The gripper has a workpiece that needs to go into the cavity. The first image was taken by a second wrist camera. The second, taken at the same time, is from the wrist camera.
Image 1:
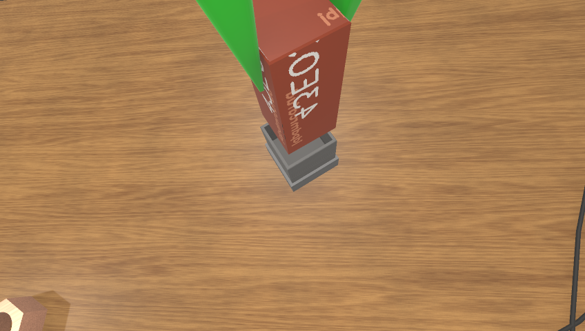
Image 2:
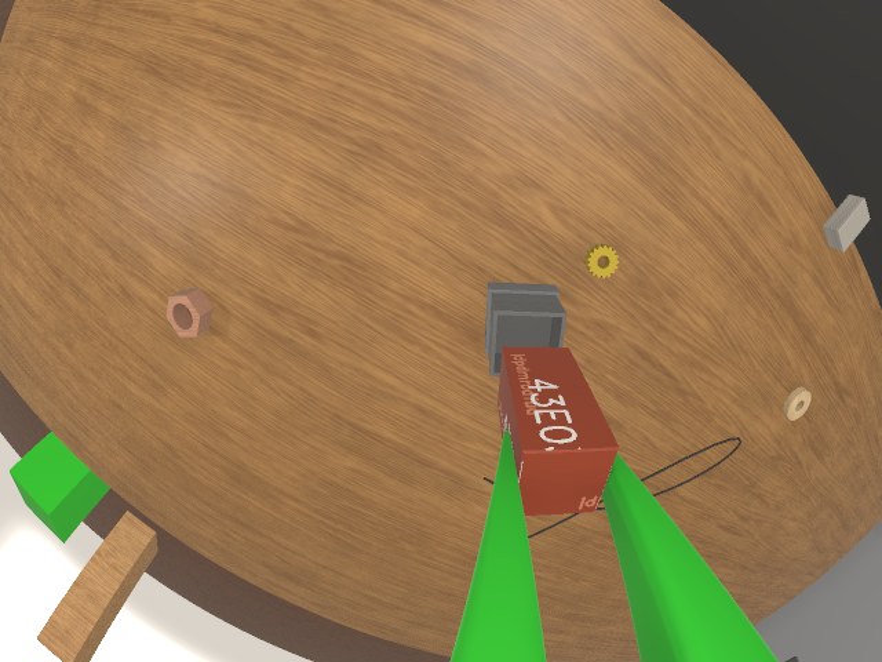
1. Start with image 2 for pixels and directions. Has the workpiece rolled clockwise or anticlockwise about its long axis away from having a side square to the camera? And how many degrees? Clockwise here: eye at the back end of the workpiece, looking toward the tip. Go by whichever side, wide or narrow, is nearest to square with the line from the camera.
Clockwise, 21°
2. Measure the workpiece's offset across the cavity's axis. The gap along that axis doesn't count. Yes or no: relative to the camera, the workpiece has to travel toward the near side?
Yes
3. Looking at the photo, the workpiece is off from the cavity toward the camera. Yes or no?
No
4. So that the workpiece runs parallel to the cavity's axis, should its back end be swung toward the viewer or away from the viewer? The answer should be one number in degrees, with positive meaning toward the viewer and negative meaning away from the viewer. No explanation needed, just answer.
1
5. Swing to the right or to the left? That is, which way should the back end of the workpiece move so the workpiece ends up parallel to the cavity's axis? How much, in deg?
Left, 2°
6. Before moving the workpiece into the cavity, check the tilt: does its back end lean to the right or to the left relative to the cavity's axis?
Right
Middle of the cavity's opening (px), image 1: [297, 133]
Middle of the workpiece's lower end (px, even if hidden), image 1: [298, 121]
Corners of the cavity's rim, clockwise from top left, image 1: [263, 127], [305, 103], [332, 139], [288, 166]
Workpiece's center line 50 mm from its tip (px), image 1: [292, 70]
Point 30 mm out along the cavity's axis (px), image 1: [293, 113]
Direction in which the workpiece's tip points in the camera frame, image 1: [0.07, 0.36, 0.93]
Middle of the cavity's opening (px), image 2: [527, 346]
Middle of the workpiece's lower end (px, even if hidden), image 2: [532, 375]
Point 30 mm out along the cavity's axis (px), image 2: [533, 370]
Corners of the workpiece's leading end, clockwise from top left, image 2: [503, 347], [566, 348], [557, 401], [498, 401]
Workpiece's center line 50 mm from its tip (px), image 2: [548, 432]
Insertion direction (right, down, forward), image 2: [0.09, -0.40, 0.91]
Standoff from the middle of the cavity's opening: 26 mm
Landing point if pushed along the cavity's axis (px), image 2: [526, 354]
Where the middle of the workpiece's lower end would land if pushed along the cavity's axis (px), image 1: [301, 138]
